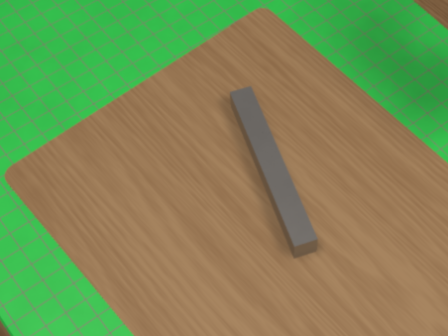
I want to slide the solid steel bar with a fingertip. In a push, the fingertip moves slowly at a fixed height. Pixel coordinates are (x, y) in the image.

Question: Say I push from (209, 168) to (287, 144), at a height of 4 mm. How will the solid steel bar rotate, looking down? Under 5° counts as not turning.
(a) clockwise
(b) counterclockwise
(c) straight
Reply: a
